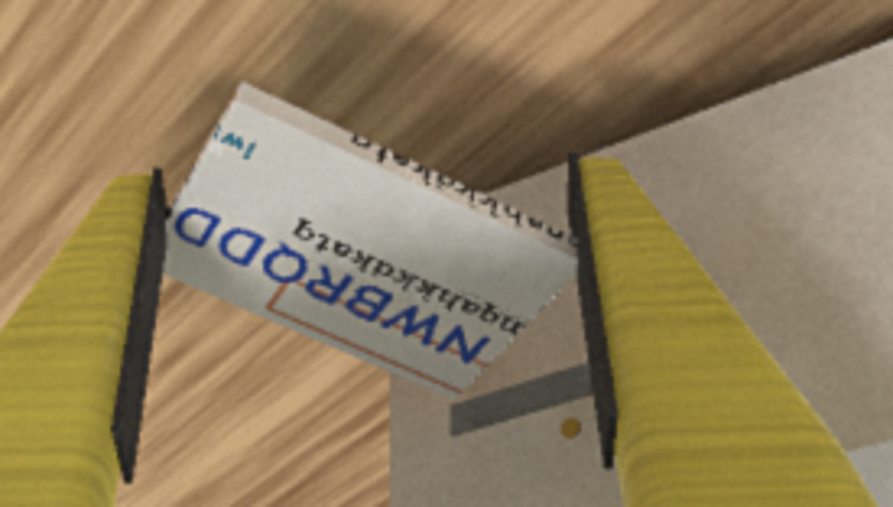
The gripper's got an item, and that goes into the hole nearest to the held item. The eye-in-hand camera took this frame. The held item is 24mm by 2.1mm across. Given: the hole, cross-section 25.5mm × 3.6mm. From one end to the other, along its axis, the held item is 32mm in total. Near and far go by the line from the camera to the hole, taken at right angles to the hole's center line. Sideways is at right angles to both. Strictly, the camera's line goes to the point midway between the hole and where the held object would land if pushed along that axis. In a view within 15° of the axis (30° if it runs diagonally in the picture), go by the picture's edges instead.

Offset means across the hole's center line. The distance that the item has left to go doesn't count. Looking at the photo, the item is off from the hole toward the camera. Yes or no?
No

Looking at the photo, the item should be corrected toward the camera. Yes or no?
Yes

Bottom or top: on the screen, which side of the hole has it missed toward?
top

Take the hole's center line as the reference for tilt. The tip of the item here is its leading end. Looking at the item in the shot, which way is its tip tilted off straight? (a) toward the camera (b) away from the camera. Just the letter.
a

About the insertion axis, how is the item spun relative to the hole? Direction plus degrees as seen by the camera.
CW 2.2°

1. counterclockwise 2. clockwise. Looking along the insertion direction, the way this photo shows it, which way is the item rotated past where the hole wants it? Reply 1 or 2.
2
